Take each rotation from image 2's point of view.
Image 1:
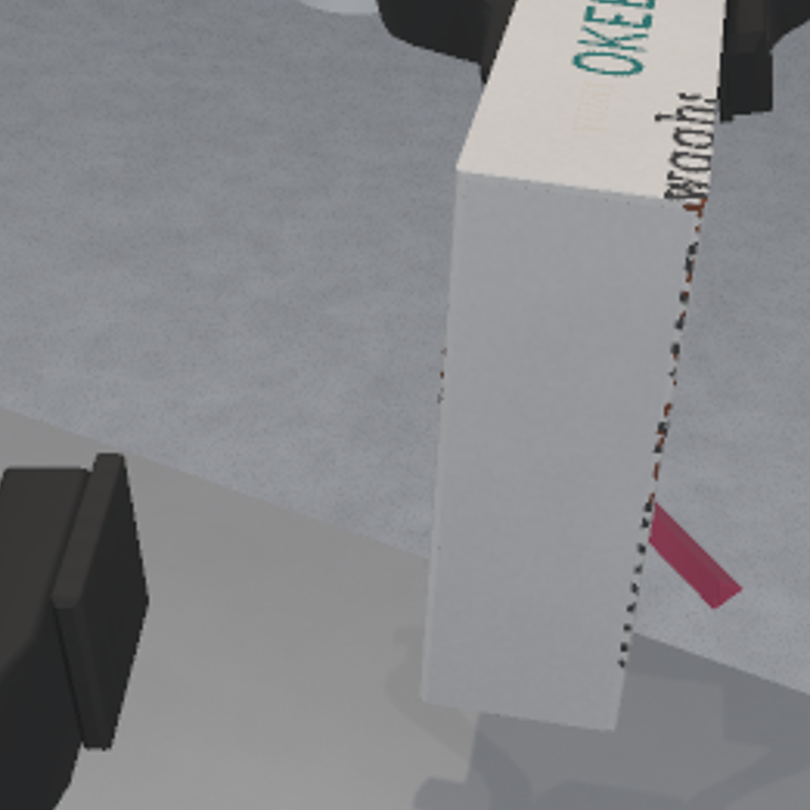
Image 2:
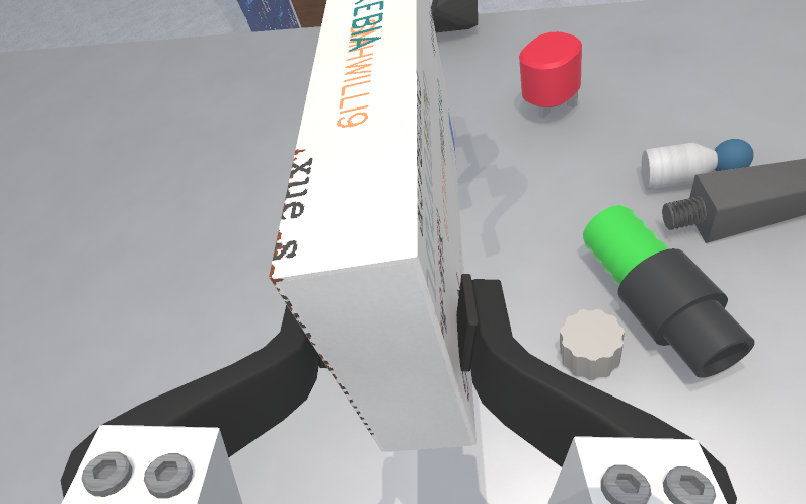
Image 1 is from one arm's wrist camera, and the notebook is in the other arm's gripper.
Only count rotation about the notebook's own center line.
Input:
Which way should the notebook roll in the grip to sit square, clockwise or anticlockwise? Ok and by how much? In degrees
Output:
clockwise, 14.9°

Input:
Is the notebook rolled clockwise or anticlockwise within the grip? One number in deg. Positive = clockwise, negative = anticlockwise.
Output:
-14.9
